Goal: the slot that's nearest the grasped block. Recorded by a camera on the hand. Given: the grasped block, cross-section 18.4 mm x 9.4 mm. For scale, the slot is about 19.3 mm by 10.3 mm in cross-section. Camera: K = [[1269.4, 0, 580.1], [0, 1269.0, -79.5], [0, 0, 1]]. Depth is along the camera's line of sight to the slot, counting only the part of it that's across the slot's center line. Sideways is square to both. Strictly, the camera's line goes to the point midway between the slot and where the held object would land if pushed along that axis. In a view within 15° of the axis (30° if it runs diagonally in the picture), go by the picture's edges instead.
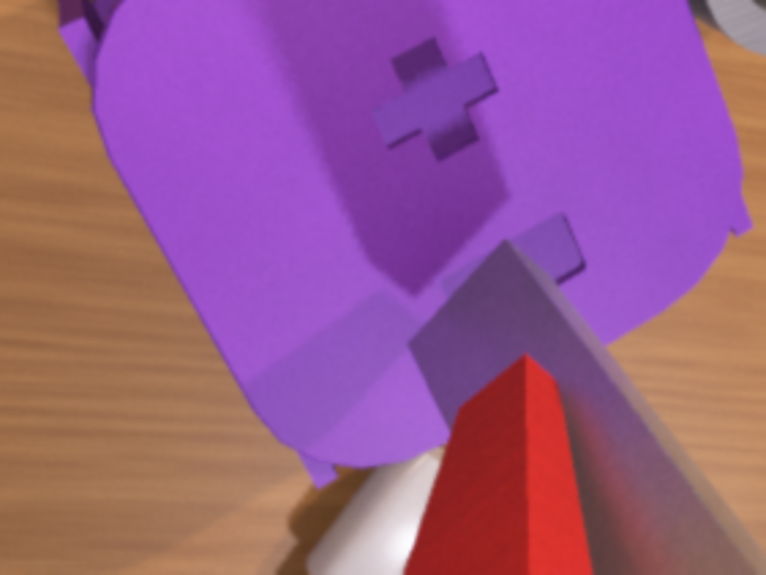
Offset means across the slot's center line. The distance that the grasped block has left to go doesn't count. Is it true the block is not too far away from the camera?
Yes
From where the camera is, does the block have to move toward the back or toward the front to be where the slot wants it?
back
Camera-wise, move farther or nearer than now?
Farther
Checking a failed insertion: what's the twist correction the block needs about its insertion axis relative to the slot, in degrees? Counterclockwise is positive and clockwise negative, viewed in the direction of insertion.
-21°
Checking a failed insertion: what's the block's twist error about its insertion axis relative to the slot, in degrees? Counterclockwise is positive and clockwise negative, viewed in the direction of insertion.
21°
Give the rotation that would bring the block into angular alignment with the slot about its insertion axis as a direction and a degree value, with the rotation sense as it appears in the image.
clockwise 21 deg
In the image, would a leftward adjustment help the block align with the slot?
No
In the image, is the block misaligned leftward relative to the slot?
Yes
